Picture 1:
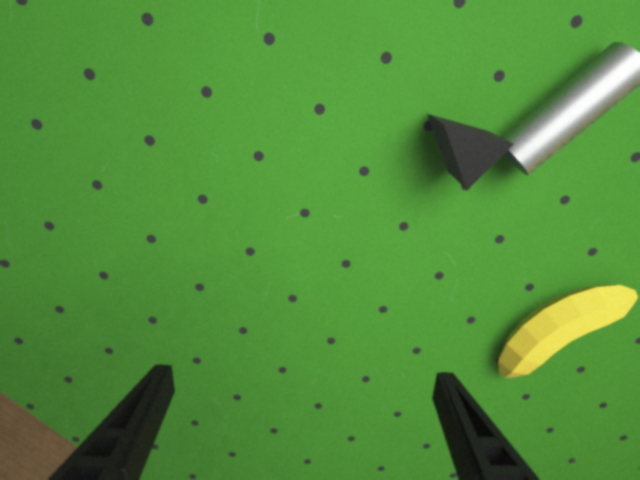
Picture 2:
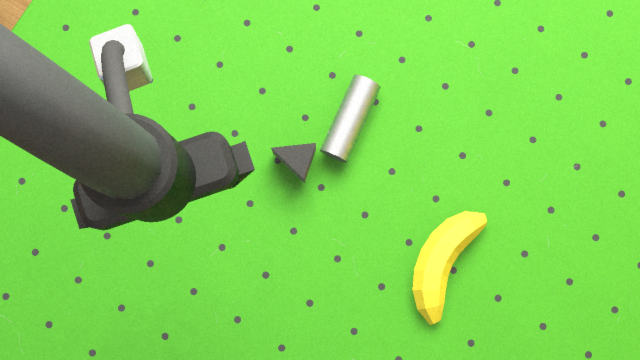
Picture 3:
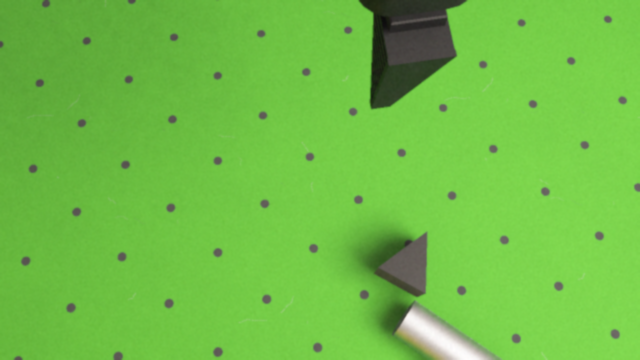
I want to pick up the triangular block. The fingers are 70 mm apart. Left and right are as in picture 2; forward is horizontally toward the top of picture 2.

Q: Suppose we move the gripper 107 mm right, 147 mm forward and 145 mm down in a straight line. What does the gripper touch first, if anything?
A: Nothing
